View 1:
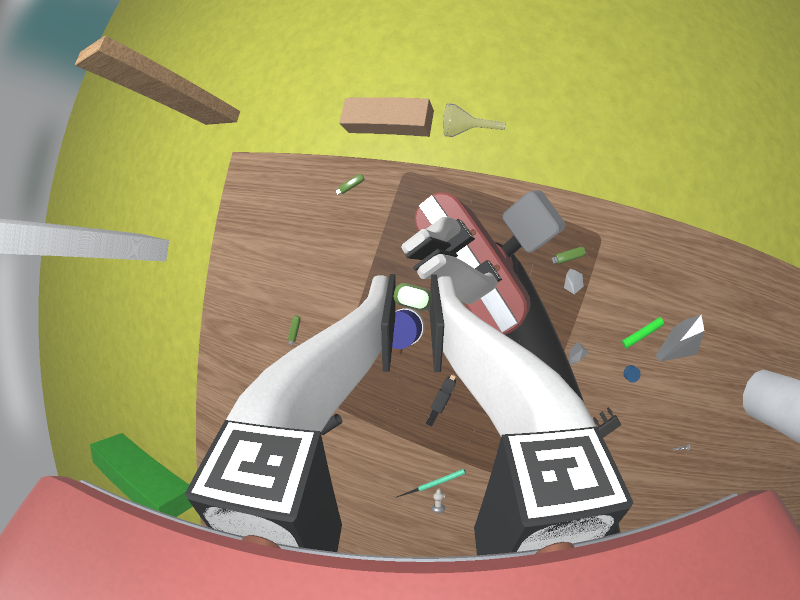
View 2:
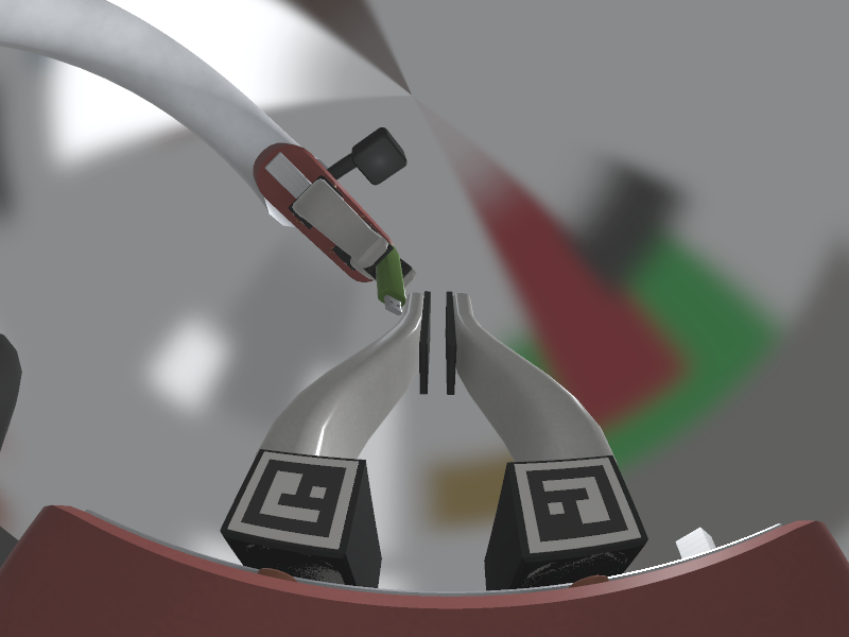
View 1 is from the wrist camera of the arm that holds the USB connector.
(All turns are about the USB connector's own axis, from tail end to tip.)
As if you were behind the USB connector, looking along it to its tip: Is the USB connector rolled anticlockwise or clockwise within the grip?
clockwise

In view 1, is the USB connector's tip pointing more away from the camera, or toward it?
away

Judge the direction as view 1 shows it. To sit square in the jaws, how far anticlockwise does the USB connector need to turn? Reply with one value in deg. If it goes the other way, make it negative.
+15
